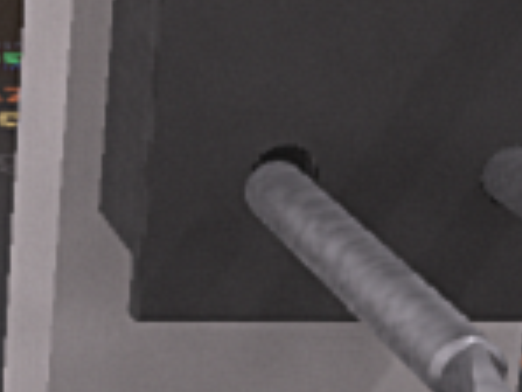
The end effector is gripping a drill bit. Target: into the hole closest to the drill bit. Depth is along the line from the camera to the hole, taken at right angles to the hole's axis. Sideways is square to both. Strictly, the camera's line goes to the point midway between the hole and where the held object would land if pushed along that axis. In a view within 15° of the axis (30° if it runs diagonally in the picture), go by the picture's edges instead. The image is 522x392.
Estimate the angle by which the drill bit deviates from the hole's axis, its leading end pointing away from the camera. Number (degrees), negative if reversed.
0

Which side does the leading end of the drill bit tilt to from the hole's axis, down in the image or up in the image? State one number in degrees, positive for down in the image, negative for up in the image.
0
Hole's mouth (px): [284, 176]
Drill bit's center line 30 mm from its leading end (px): [431, 338]
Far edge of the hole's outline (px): [305, 196]
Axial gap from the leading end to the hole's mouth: 3 mm
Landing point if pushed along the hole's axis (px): [259, 174]
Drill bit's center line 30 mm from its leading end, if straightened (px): [431, 338]
